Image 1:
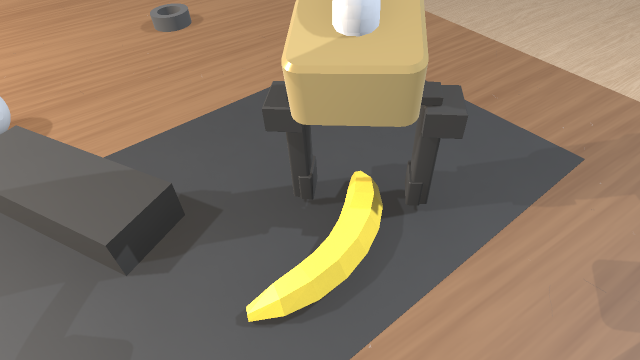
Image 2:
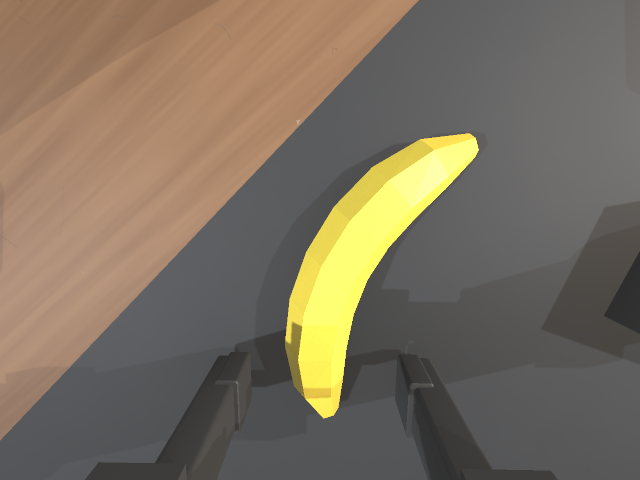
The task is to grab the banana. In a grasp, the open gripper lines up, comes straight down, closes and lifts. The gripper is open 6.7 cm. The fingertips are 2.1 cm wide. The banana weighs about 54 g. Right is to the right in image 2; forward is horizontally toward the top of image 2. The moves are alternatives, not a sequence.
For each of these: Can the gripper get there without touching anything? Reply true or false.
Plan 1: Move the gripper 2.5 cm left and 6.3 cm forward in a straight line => false
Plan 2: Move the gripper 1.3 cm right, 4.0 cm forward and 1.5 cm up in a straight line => true
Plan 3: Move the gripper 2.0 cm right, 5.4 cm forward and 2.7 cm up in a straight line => true
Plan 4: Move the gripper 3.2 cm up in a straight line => true
